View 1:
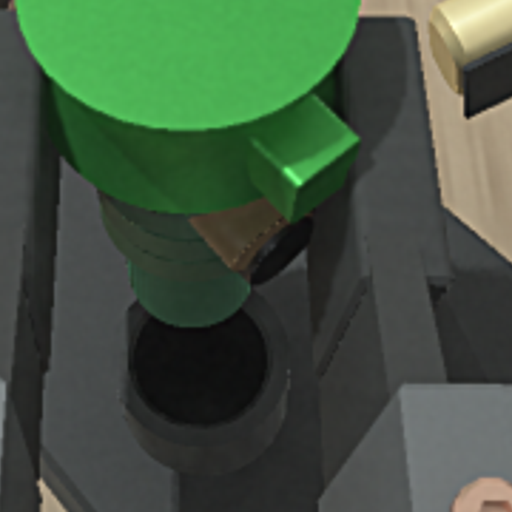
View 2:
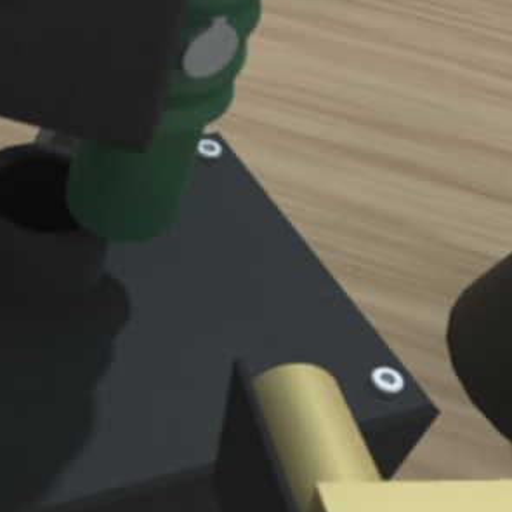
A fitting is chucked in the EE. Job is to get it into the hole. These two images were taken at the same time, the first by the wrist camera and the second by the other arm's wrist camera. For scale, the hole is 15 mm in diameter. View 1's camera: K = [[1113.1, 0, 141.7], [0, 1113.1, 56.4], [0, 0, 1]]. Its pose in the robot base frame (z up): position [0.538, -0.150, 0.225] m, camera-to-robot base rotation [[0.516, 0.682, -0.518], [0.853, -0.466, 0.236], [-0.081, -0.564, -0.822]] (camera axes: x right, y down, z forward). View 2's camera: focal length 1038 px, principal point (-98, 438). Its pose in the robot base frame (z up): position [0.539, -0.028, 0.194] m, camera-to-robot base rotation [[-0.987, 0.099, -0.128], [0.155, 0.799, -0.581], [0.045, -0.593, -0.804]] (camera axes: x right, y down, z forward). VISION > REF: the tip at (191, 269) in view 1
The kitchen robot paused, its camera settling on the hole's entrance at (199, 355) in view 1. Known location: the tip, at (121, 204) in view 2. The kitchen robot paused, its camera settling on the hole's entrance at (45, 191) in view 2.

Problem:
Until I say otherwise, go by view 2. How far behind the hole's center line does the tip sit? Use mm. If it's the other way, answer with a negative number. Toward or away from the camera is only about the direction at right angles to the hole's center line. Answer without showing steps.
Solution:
-0.6
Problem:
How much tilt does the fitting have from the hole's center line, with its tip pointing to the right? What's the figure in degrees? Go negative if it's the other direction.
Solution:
+1
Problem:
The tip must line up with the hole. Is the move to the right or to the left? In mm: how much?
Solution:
left, 9.9 mm
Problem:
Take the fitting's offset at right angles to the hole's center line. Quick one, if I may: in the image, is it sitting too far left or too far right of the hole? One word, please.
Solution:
right
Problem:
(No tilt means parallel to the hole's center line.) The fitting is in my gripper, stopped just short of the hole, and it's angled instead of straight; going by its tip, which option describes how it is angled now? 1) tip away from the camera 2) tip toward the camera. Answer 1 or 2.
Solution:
1
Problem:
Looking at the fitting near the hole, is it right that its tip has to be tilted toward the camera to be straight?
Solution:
Yes
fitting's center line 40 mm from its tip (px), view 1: (188, 84)
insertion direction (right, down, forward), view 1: [0.08, 0.56, 0.82]
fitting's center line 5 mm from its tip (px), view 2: (128, 173)
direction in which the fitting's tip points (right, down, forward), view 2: [-0.02, 0.57, 0.82]
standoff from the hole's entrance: 0.9 mm
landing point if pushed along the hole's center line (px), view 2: (119, 209)
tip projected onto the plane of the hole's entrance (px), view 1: (191, 272)
